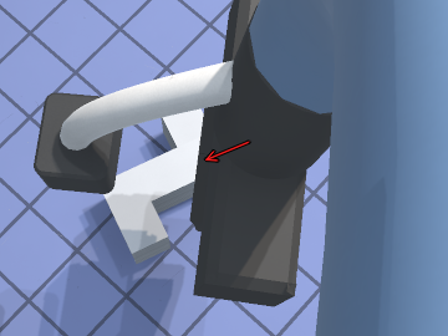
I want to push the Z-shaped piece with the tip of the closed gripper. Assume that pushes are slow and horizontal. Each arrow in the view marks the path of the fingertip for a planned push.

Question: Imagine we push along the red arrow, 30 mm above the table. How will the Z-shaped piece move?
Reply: It slides along with almost no turn.
